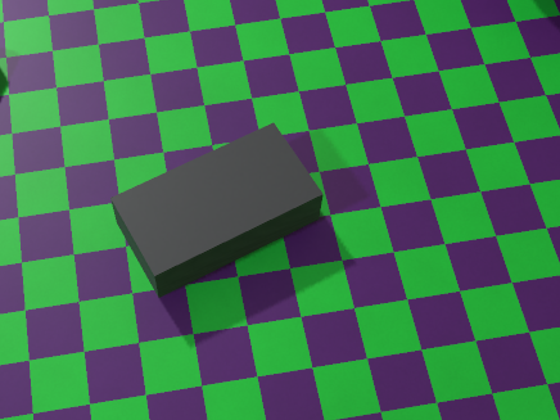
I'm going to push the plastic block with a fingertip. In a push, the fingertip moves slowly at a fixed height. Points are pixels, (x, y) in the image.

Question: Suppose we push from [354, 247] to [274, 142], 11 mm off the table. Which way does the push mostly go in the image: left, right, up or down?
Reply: up

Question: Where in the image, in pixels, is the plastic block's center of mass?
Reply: [217, 208]

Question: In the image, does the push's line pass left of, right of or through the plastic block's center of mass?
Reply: Right of it

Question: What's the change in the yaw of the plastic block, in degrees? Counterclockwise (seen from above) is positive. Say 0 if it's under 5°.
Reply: 42
